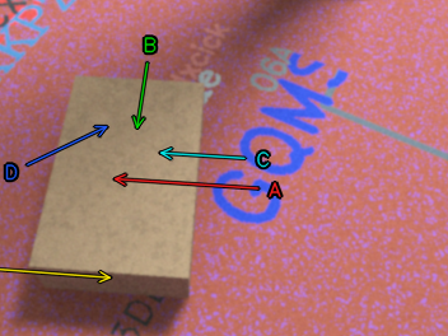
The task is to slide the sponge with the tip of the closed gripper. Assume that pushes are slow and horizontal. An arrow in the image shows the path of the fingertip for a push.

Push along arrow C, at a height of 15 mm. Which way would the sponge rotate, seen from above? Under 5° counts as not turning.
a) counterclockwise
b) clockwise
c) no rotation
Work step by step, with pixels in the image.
The push goes from (244, 158) to (161, 152).
In the image, it goes mostly left.
The center of mass is at (128, 180).
The push's line passes above the center of mass.
Pushing left, above the center of mass, turns it counterclockwise.
Answer: a
